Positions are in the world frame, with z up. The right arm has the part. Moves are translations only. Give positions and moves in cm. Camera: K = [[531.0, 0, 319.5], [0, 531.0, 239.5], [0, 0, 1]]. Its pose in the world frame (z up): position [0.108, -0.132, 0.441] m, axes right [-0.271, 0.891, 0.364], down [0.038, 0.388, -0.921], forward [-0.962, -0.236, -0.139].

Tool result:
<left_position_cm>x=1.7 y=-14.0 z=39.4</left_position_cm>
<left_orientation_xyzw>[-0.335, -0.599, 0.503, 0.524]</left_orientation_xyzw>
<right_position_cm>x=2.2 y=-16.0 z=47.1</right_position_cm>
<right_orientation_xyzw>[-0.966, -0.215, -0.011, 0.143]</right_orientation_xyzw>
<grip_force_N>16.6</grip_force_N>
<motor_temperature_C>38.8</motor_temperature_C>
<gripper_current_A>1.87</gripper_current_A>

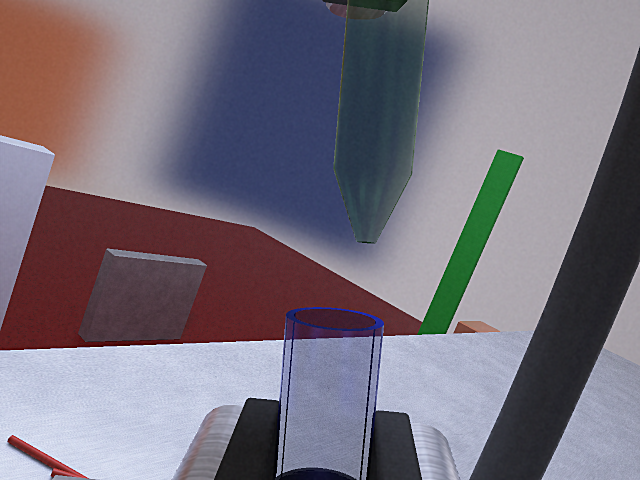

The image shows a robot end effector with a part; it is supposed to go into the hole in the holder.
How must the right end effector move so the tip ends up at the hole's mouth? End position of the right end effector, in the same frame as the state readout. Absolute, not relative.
x=2.4 y=-16.0 z=45.7
